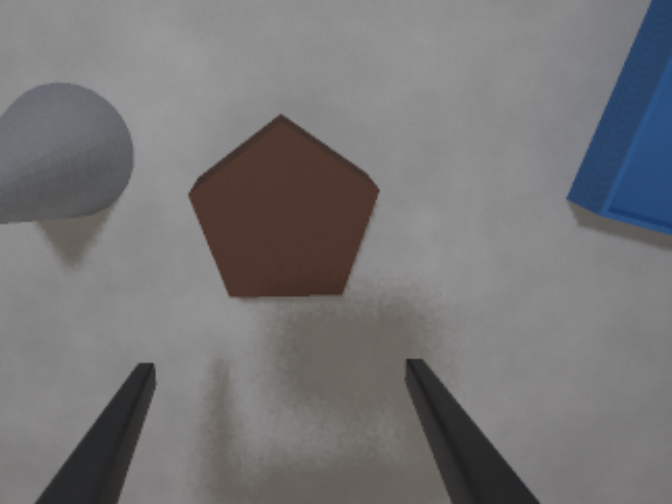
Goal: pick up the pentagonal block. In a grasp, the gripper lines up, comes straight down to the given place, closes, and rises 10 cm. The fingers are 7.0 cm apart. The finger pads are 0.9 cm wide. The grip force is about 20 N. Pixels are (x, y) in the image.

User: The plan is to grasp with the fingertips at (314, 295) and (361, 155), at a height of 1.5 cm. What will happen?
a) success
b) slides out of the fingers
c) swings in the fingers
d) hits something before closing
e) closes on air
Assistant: a
